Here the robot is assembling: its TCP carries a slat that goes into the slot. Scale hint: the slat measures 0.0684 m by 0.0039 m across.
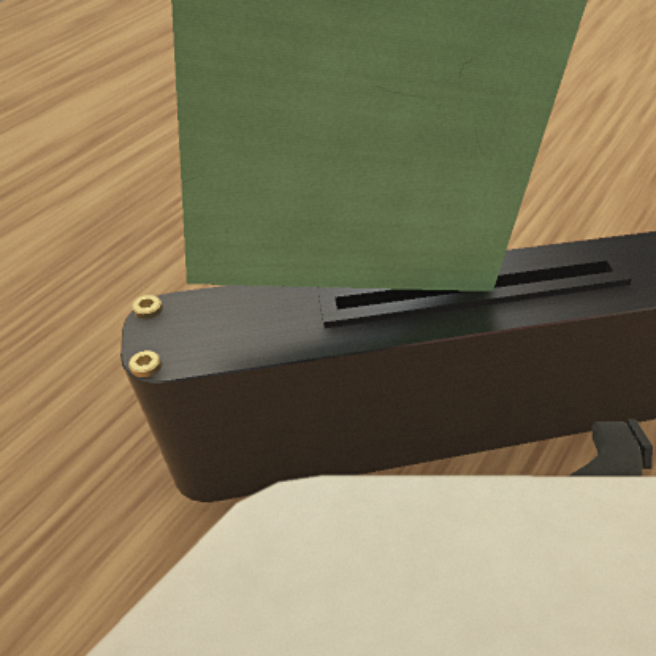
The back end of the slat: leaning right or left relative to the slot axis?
right

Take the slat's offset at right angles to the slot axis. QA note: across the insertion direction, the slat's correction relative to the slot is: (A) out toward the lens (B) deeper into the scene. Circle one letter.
B

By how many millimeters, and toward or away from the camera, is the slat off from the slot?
7 mm toward the camera.

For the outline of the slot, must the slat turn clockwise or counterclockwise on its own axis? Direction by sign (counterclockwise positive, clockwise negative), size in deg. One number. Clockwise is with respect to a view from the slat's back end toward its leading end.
1

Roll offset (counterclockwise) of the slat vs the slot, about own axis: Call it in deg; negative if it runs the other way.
-1

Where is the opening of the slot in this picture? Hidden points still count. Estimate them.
(478, 283)

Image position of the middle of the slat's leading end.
(349, 282)

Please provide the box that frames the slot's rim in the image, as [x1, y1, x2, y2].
[334, 260, 613, 309]

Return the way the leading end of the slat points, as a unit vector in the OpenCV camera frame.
[-0.25, 0.66, 0.71]

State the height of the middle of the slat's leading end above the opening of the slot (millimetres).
7 mm

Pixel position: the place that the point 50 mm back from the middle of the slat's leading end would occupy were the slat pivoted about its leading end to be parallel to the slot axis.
(324, 70)

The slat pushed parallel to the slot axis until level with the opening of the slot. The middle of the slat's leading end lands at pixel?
(351, 304)
